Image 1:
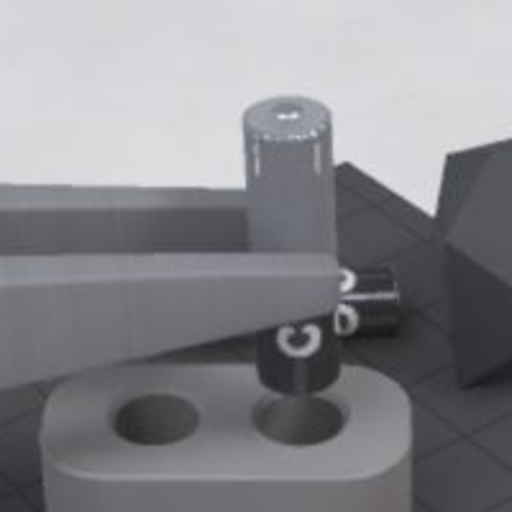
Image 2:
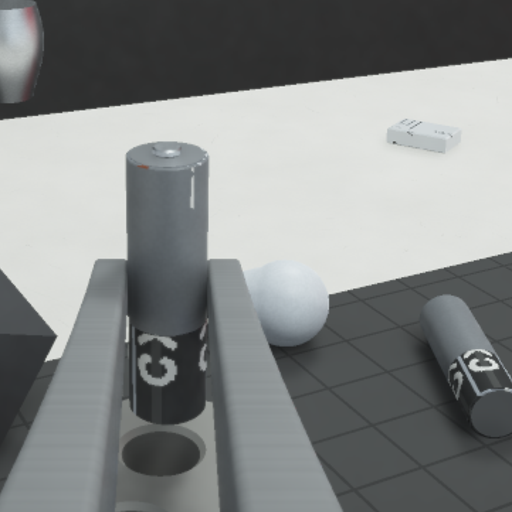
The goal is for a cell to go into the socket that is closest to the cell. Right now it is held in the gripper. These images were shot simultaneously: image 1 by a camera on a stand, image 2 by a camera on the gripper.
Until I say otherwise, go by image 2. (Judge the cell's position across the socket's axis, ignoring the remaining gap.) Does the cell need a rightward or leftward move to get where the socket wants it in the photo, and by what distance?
Leftward, 1.3 mm
